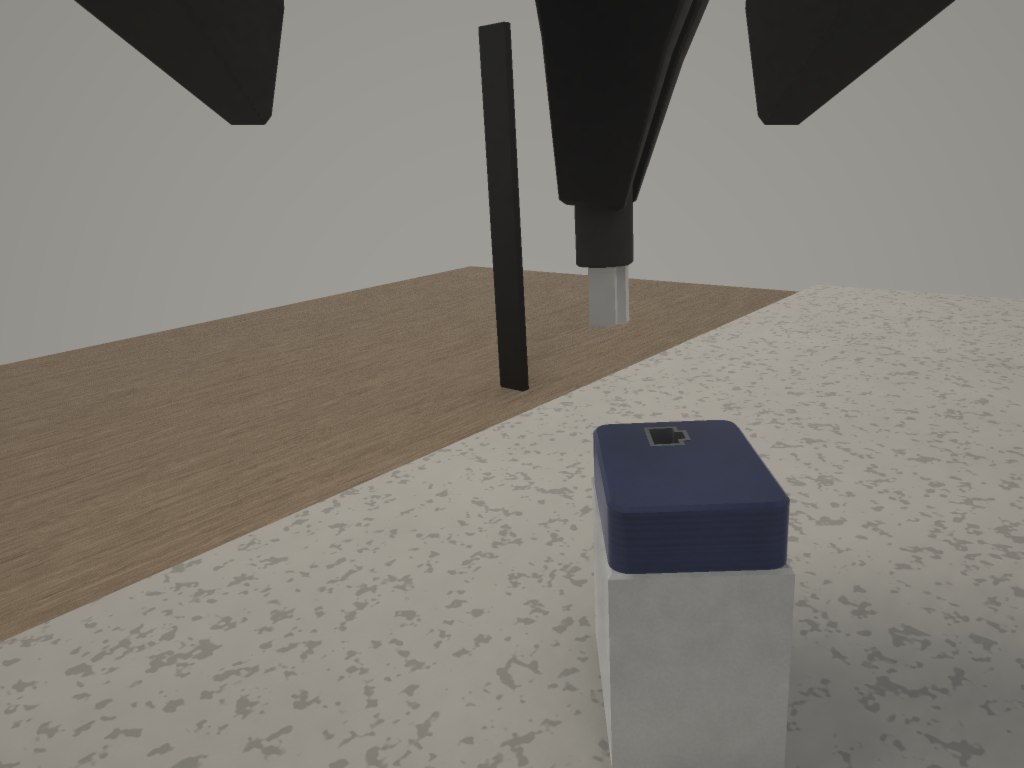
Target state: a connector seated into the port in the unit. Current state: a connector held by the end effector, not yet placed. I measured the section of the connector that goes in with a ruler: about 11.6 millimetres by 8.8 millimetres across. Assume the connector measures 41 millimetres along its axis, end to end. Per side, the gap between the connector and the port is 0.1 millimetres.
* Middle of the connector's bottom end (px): (606, 322)
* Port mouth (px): (663, 436)
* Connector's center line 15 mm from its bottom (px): (605, 264)
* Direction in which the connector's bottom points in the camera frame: [0.05, 0.97, 0.23]
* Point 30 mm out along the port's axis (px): (663, 330)
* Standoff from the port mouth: 34 mm
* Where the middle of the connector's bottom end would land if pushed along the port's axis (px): (609, 445)
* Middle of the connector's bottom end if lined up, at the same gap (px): (663, 315)
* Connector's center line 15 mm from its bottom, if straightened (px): (605, 264)
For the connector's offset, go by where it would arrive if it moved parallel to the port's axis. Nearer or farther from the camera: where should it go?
farther
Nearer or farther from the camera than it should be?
nearer
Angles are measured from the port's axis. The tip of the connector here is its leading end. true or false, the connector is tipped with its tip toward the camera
true
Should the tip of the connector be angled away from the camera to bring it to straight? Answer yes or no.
yes
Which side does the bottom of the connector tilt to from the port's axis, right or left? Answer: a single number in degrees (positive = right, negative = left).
0
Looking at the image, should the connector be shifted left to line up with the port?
No
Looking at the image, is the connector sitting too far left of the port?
Yes
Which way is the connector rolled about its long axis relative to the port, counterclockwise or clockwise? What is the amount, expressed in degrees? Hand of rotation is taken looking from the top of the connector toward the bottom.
15° clockwise
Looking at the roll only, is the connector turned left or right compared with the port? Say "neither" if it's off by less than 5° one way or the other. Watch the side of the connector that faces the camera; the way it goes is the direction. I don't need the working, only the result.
Left
